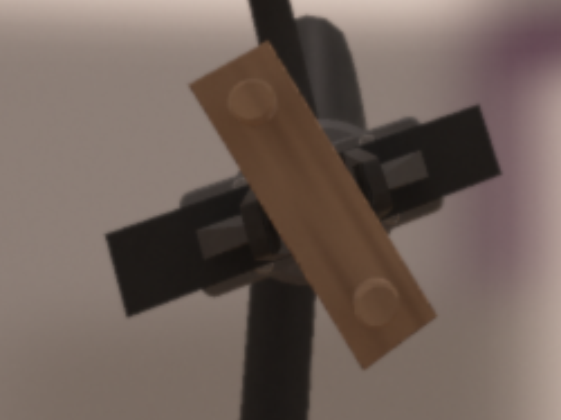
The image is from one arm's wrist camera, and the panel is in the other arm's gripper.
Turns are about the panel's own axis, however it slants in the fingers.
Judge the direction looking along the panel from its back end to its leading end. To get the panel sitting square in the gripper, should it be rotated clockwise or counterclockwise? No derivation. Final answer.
Counterclockwise
